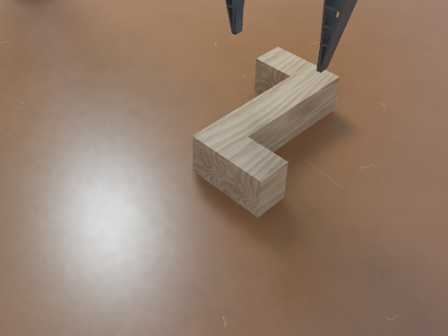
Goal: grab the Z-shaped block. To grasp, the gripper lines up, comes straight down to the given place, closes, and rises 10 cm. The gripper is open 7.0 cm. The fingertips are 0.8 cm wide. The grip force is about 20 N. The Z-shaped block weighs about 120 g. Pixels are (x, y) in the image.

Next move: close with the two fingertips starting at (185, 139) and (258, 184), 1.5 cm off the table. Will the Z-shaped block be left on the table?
Yes.
